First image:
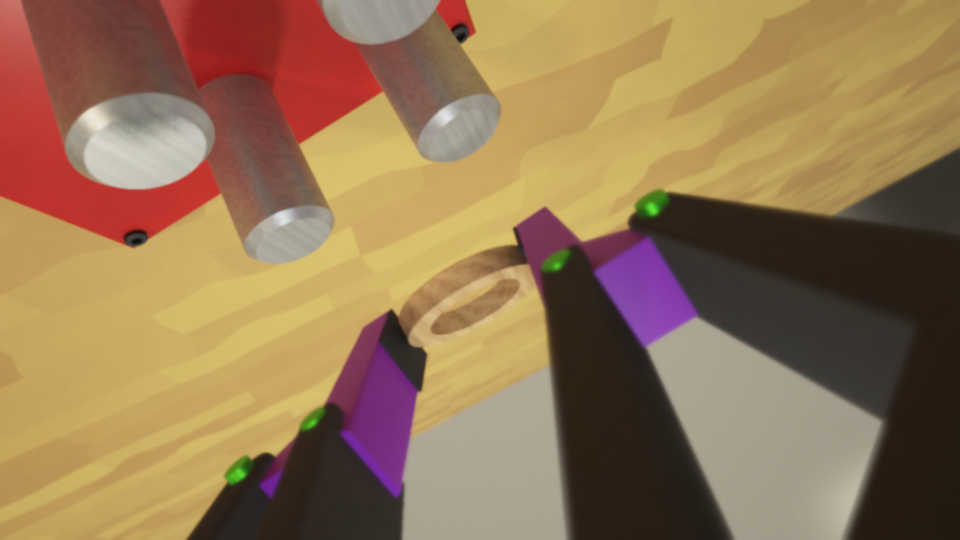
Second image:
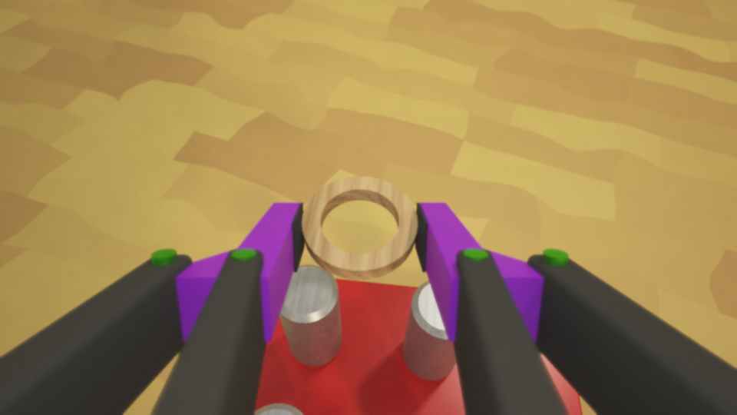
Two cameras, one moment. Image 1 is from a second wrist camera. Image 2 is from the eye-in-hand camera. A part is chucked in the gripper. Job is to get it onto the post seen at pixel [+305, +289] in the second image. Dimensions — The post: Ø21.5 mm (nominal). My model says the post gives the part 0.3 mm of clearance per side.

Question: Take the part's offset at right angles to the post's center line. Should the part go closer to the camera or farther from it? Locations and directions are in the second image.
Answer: Closer

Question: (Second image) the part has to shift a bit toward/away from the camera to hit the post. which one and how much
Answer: toward, 2 mm

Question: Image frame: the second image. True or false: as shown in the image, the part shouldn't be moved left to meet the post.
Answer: False
